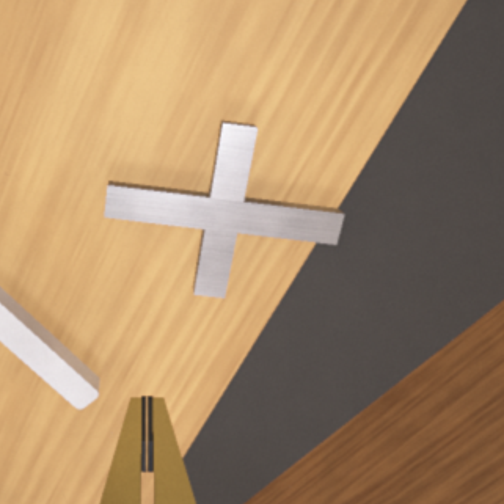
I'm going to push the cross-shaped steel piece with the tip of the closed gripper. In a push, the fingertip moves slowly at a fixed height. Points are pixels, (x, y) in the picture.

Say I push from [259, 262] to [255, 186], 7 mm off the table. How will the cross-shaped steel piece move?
It slides, and turns counterclockwise by about 25° (seen from above).
